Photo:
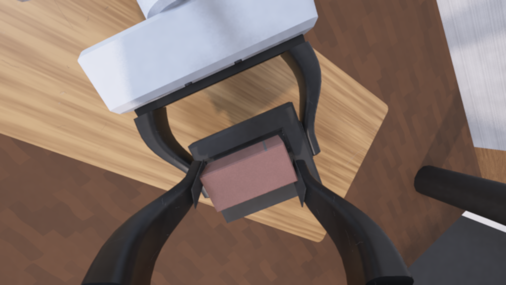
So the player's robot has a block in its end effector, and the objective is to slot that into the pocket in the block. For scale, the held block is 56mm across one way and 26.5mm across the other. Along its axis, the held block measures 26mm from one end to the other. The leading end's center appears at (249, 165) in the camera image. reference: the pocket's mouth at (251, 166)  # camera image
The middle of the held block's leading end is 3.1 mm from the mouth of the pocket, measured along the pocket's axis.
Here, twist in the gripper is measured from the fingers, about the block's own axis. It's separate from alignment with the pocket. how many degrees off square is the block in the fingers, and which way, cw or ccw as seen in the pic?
23° ccw

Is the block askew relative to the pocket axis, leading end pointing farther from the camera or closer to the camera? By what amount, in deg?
0°

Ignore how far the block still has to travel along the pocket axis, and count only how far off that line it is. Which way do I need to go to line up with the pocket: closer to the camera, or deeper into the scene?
Deeper into the scene.

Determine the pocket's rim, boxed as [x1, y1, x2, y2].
[203, 130, 297, 200]

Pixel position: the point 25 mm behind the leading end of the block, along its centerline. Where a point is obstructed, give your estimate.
(248, 178)

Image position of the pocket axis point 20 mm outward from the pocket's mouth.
(251, 177)

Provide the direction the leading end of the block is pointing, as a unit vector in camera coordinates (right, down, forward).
[-0.01, -0.22, 0.97]

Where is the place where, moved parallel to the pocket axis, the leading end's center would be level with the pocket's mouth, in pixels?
(249, 163)

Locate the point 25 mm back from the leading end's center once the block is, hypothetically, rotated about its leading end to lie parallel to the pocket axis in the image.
(249, 178)

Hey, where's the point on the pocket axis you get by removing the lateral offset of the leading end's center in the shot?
(251, 168)
